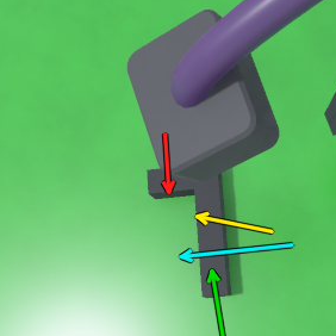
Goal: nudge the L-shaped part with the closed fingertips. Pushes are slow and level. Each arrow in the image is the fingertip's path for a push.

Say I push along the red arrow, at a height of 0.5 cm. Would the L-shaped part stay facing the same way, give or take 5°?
No.

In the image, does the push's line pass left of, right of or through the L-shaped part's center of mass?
Left of it

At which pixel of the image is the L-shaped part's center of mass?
[202, 218]

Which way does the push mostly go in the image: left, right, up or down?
down

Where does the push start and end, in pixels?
From [165, 134] to [168, 191]
